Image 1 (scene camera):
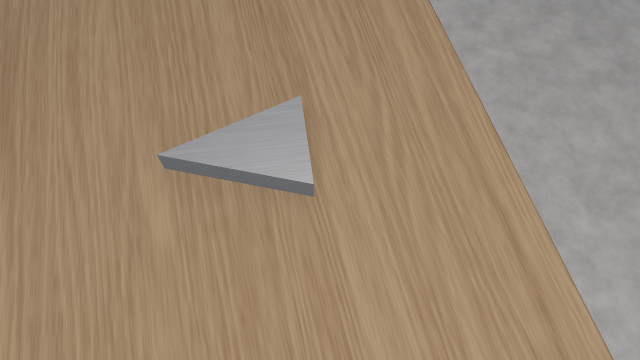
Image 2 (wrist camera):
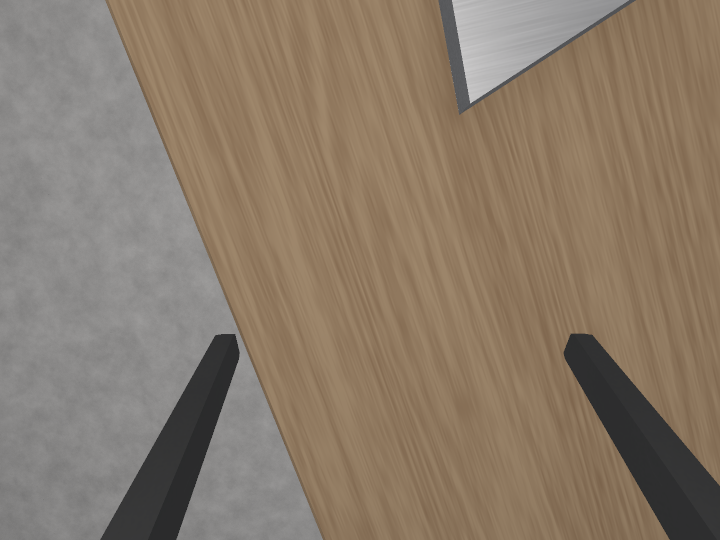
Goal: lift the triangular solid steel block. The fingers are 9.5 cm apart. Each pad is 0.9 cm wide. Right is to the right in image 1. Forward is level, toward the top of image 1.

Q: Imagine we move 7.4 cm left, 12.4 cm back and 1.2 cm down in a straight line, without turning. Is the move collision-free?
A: Yes.
